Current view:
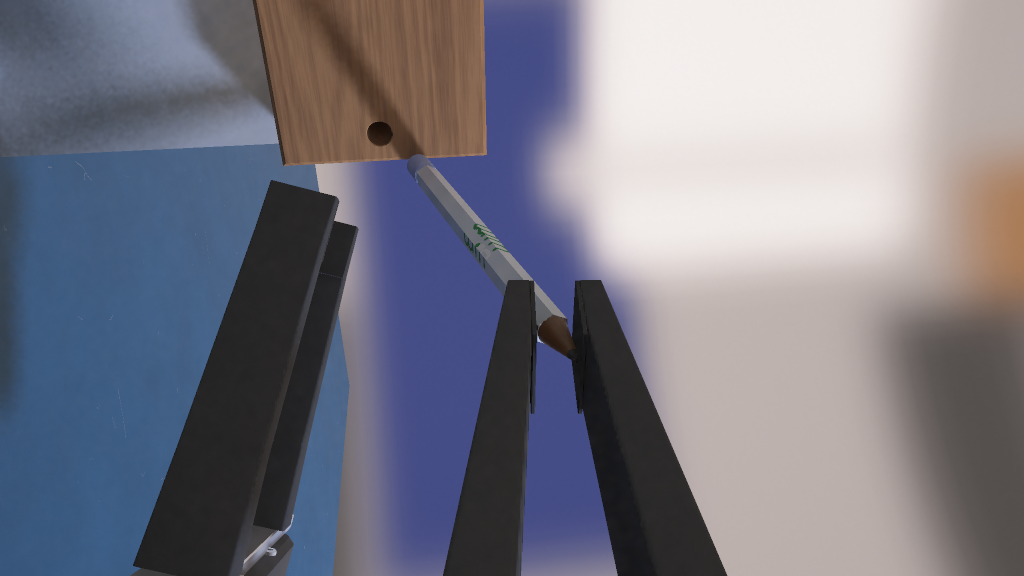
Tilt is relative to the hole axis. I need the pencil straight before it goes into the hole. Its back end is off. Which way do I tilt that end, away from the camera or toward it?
Away from the camera.

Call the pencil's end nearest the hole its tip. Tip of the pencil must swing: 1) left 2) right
2

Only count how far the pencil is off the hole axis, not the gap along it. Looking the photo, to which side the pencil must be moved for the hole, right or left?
Left

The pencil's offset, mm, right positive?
14 mm

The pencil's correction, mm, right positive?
-14 mm

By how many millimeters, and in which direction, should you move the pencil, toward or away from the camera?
12 mm toward the camera

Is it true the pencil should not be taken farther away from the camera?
Yes

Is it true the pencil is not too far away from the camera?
No
